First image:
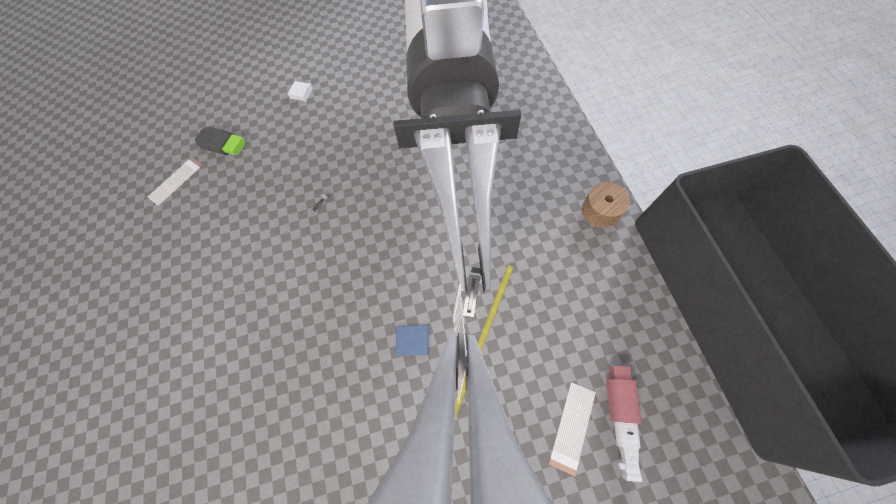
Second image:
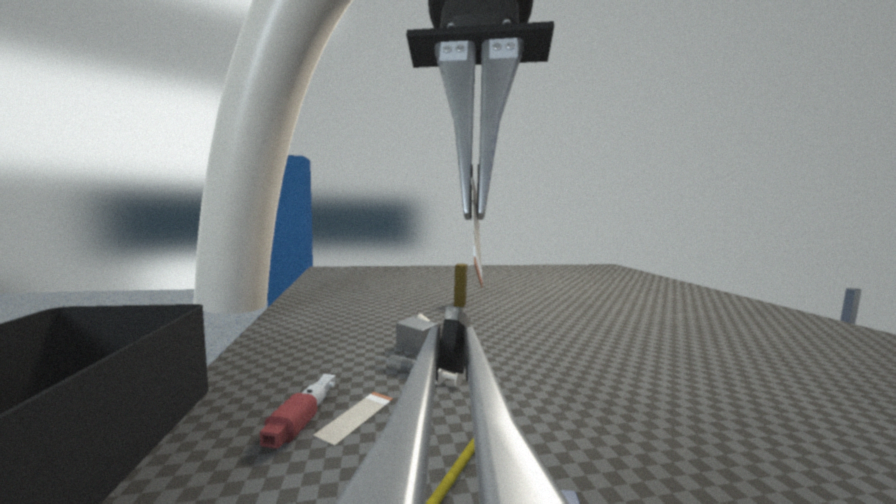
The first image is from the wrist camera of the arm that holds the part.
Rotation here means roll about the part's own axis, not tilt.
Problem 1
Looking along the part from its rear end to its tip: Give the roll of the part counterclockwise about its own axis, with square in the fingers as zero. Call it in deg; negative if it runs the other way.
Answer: -9.0

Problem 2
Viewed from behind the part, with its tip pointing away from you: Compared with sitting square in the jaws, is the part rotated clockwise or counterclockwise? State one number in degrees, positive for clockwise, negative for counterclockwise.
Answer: +9.0

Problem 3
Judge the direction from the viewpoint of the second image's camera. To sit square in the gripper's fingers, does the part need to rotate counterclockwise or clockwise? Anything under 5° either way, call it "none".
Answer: clockwise
